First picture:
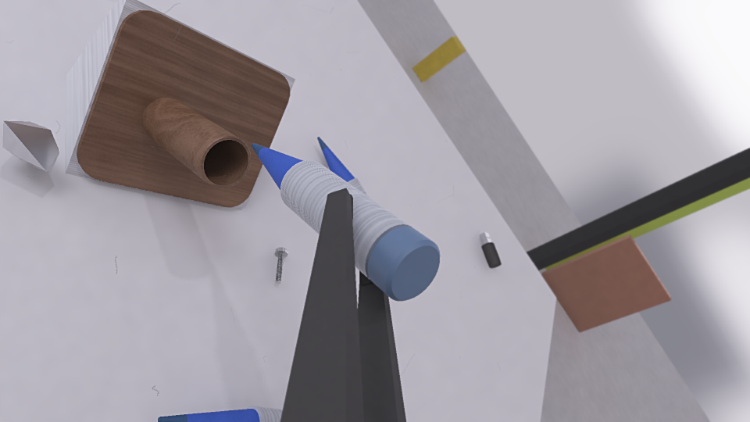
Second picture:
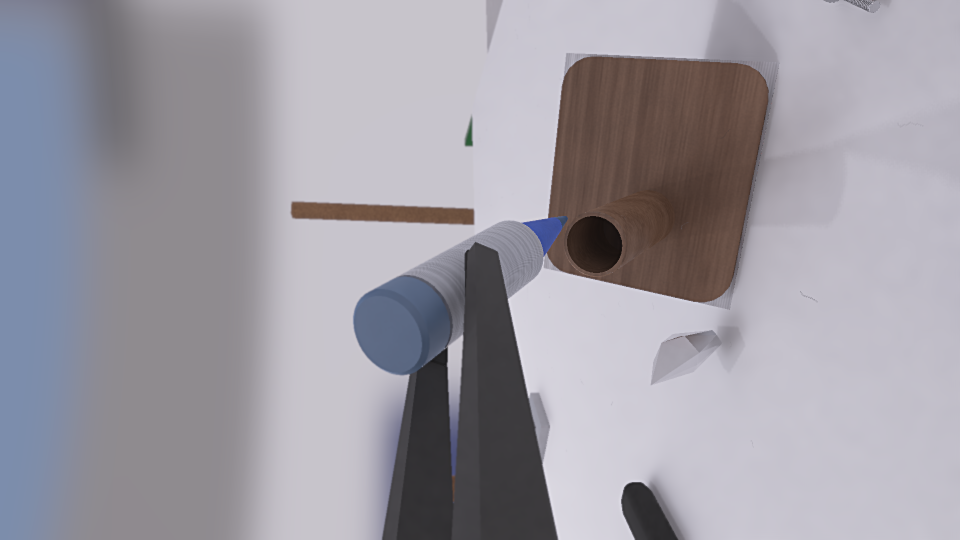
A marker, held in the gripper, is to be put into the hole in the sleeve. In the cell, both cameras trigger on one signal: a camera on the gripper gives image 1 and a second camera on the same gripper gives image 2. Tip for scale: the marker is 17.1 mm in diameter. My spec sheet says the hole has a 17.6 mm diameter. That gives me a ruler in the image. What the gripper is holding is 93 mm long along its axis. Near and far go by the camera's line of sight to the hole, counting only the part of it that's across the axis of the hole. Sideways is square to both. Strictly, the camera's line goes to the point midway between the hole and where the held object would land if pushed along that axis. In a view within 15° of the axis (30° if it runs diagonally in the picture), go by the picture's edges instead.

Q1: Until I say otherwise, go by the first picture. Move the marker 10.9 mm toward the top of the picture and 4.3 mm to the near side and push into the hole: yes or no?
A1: No. That move goes the wrong way. Swing the marker's back end 4 deg toward the top of the picture and 3 deg to the far side, pivoting on its leading end. Shift the marker 10.9 mm toward the bottom of the picture and 4.3 mm to the near side. Then guide it straight in.
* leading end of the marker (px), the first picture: x=253, y=145
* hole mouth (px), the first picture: x=226, y=163
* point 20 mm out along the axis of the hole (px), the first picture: x=254, y=182
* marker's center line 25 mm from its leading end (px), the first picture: x=284, y=170
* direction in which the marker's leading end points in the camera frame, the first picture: [-0.58, -0.42, 0.69]
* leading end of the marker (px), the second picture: x=565, y=218
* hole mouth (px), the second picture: x=593, y=244
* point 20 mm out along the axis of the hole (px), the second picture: x=568, y=258
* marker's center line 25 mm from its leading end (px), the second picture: x=533, y=239
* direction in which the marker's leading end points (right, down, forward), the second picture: [0.48, -0.30, 0.83]
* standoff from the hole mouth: 1.7 mm
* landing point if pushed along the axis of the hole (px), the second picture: x=567, y=217
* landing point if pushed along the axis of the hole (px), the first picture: x=251, y=144
